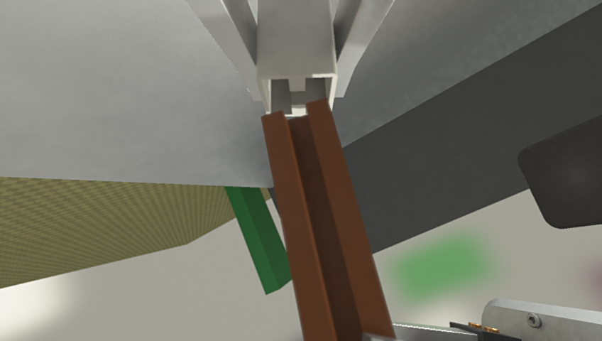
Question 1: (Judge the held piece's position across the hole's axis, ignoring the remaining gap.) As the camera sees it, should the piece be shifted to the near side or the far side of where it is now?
the far side

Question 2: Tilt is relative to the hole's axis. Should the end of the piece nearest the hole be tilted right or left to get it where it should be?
right

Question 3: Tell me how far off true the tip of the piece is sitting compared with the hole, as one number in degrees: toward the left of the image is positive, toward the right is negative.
10.4°

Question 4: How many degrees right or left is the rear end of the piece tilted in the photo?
10.4° right.

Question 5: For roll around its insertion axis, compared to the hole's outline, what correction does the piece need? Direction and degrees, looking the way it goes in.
Clockwise 8.5°

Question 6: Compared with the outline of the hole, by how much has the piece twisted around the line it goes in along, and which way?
Anticlockwise, 8.5°.

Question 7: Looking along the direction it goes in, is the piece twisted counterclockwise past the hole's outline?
Yes.
